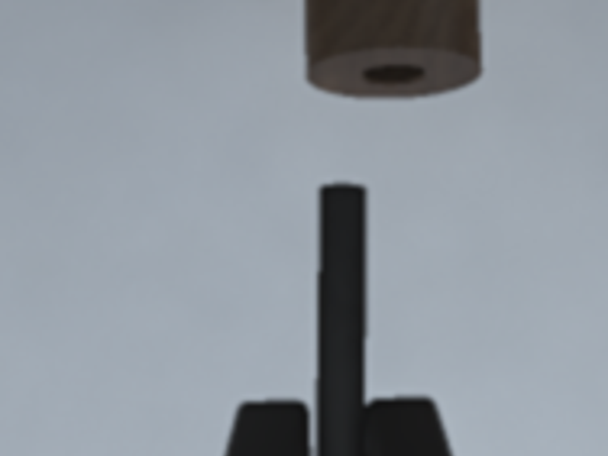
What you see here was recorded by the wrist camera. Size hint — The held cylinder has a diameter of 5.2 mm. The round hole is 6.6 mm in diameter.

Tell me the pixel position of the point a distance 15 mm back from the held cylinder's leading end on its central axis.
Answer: (341, 327)
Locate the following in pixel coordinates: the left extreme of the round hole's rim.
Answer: (362, 76)
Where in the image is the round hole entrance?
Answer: (394, 75)
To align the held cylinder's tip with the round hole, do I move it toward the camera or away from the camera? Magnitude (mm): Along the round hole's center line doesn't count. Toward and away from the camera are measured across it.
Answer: 6 mm toward
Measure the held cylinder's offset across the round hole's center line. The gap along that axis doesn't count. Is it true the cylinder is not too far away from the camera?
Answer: No
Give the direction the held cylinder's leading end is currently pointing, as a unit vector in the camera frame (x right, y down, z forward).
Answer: [0.01, -0.98, 0.21]
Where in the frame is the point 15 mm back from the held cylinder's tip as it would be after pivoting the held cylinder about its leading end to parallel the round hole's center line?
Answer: (346, 327)
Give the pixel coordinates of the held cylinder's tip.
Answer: (343, 188)
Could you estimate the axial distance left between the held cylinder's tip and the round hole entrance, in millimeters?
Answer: 11
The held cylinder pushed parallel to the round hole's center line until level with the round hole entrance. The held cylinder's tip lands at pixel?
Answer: (340, 93)
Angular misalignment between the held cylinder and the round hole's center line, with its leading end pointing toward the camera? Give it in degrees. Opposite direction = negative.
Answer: 0
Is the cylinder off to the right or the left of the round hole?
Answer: It's off to the left.
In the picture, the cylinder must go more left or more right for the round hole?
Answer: More right
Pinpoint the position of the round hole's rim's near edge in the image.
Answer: (394, 65)
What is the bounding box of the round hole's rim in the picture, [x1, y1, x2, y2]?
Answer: [362, 65, 425, 84]
